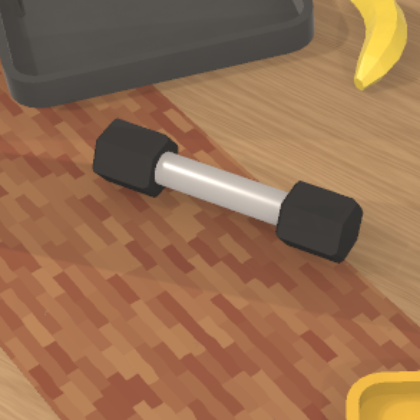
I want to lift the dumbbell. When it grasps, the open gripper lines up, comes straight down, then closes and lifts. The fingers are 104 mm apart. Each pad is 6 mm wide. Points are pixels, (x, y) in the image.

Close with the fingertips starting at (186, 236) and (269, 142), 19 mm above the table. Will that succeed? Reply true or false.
true
